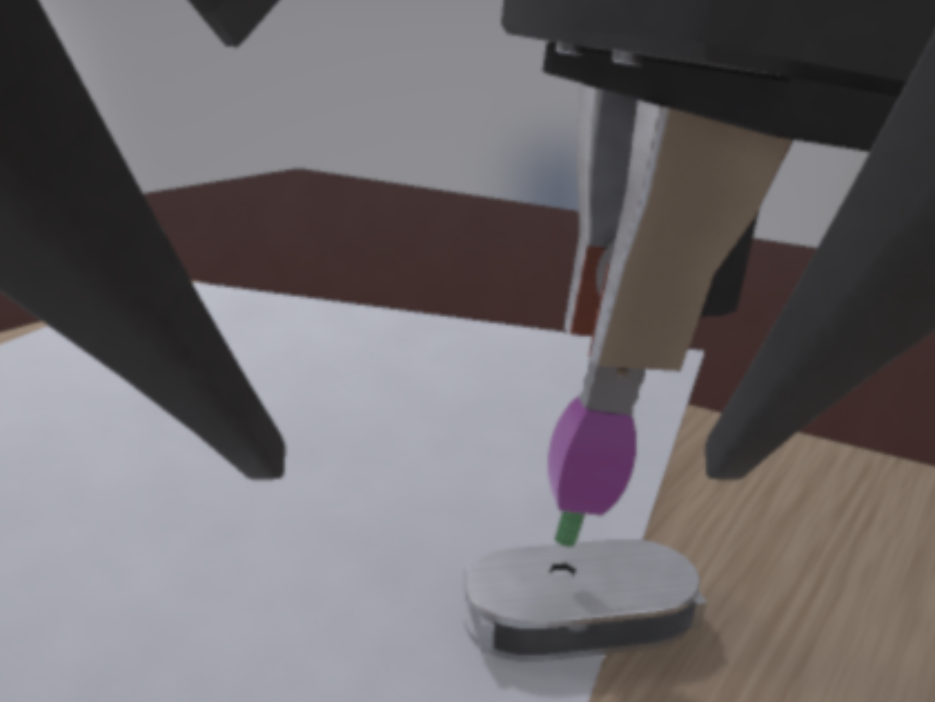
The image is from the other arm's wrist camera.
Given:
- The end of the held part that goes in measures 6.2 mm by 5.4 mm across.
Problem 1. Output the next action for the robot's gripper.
Swing the held part's rear end 9° left and 3° to the near side, pivoting on its tip. Twist it 4° counterclockwise, as seen from its rear end. Move the held part 1.8 mm to the far side. Then slide it straight in.
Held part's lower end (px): (565, 541)
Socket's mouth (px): (562, 570)
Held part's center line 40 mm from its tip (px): (609, 392)
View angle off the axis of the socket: 56°
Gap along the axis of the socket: 10.3 mm
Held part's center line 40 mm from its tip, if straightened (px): (581, 391)
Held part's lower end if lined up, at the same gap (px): (566, 537)
